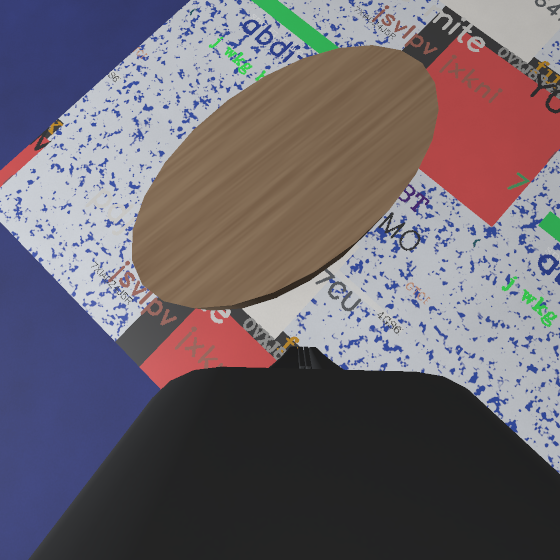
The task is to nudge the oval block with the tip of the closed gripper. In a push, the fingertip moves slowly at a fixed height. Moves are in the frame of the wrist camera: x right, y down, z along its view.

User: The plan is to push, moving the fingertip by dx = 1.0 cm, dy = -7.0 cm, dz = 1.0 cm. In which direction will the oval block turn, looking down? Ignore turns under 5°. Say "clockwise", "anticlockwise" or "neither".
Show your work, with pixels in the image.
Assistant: The push goes from [302, 361] to [321, 215].
In the image, it goes mostly up.
The center of mass is at [288, 184]. Projected to the push's height, it's at [288, 189].
The push's line passes right of the center of mass.
Pushing up, right of the center of mass, turns it counterclockwise.
Answer: anticlockwise

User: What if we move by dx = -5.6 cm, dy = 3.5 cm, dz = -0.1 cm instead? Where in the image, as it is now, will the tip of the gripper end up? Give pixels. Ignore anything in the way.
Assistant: [181, 438]
